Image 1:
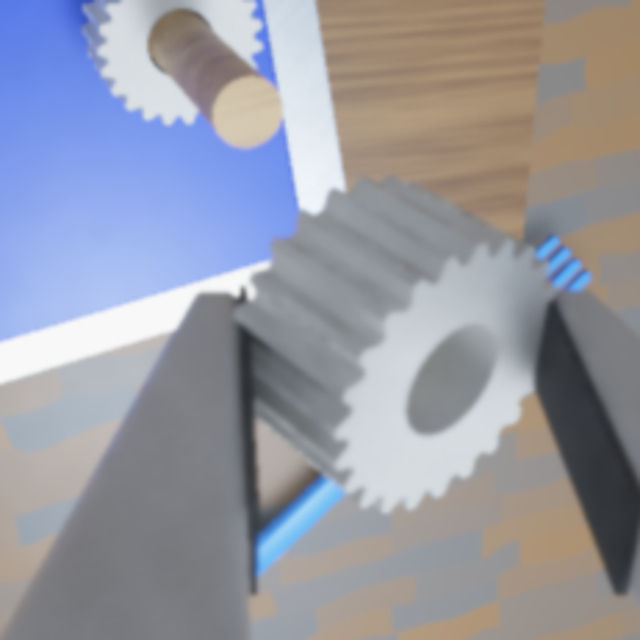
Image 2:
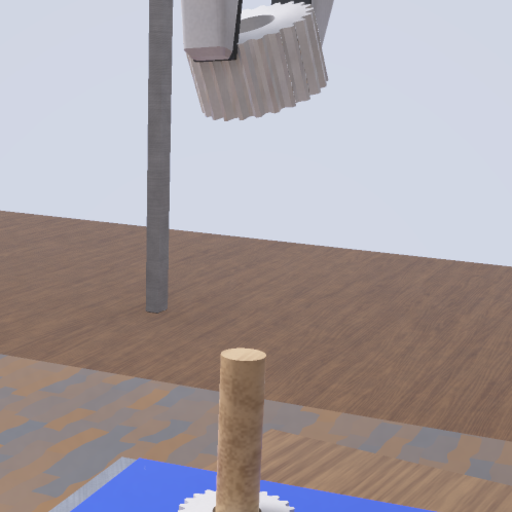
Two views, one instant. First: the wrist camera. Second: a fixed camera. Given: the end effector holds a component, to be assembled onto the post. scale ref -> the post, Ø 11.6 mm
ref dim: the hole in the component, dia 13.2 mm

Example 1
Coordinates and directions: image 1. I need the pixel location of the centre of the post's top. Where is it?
(248, 112)

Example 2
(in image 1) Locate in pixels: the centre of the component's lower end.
(340, 304)

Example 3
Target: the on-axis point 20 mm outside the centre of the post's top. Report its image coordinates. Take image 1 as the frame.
(289, 154)

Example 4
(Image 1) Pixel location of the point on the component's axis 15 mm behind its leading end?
(436, 370)

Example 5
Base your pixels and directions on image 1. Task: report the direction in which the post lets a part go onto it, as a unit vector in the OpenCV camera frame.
[-0.26, -0.40, 0.88]

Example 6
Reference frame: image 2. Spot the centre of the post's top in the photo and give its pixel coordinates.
(243, 354)

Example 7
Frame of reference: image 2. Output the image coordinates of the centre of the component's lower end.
(264, 95)

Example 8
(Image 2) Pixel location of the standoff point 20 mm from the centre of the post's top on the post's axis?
(246, 277)

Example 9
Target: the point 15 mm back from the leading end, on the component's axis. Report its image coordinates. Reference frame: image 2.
(249, 34)

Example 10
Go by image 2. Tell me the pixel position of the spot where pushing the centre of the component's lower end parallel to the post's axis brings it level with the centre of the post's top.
(253, 346)

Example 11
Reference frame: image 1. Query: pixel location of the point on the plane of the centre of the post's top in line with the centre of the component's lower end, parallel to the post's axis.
(196, 129)

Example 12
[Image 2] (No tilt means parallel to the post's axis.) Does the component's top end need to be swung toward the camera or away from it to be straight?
The top end needs to be swung away from the camera.

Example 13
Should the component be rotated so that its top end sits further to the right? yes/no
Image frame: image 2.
yes

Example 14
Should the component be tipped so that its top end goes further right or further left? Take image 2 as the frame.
right

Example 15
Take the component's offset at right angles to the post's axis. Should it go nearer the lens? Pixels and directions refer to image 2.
Yes

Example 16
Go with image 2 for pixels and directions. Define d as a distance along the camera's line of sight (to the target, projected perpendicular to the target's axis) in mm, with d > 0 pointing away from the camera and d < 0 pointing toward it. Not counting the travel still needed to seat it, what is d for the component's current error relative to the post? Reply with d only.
8
